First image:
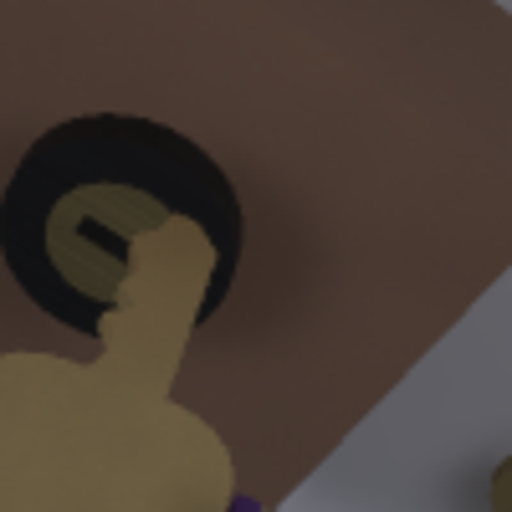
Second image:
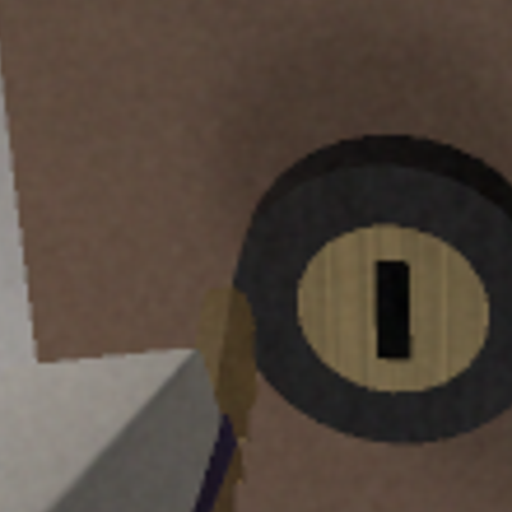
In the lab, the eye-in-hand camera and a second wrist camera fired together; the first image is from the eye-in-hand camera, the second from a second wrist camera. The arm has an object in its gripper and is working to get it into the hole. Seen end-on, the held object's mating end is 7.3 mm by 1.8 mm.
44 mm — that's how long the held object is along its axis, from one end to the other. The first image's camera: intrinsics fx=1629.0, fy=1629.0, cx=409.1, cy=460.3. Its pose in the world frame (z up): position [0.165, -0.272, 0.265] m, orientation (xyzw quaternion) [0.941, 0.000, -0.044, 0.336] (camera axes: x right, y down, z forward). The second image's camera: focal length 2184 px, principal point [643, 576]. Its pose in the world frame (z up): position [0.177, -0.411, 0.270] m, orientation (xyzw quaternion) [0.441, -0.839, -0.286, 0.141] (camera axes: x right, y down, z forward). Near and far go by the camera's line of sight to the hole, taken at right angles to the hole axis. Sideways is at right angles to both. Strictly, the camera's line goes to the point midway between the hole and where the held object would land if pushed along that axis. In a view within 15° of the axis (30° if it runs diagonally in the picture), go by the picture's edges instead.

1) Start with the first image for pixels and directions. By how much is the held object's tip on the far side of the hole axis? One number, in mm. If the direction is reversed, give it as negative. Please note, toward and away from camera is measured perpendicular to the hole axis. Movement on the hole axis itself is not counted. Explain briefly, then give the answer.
The first image: tip at [182, 225], hole at [116, 245]
The second image: tip at [237, 313], hole at [393, 310]
Let g be the gap along the axis, d the offset away from the first image's camera, and s the offset to the right in the first image
s ≈ 4.8 mm
In the first image it looks -3.9 mm out along the axis: 0.57 g + 0.82 d - 0.02 s = -3.9
In the second image it looks 2.4 mm out along the axis: 0.52 g - 0.34 d - 0.79 s = 2.4
Solving: g = 6.1 mm, d = -8.9 mm
Answer: -8.9

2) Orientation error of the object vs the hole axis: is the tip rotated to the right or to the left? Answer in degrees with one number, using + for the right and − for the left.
1

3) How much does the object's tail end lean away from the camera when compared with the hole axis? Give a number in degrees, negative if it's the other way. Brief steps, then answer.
If it were straight, the object would be seen about 34° from end-on
It's seen about 38° from end-on
Its tail end leans 38 - 34 = 4° further from the camera, so its tip points nearer to the camera
Answer: 4

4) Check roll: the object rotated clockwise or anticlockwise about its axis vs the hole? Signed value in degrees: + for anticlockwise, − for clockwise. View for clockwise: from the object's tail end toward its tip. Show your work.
Across its tip, its midline runs from [170, 220] to [194, 230]
Matched to the hole, that would run from [171, 218] to [193, 232]
So it's rolled about 12° anticlockwise
Answer: 12
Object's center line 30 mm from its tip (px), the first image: [91, 458]
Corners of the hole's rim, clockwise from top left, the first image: [86, 213], [159, 260], [146, 277], [73, 231]
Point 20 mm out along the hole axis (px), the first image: [63, 372]
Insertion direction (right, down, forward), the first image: [0.08, -0.63, 0.77]
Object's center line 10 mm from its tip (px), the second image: [224, 393]
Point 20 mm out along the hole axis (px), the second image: [359, 473]
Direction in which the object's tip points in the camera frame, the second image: [-0.07, -0.60, 0.80]
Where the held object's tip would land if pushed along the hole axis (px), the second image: [251, 268]
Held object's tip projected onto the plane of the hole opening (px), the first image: [195, 190]
